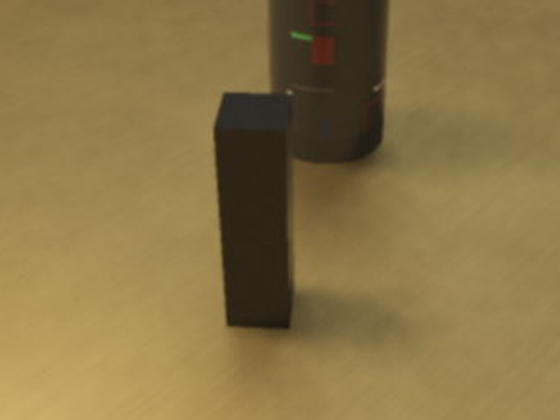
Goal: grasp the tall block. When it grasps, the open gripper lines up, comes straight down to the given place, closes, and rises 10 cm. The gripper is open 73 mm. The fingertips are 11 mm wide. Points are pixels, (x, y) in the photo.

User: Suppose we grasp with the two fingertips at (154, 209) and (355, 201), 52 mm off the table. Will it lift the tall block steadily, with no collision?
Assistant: Yes
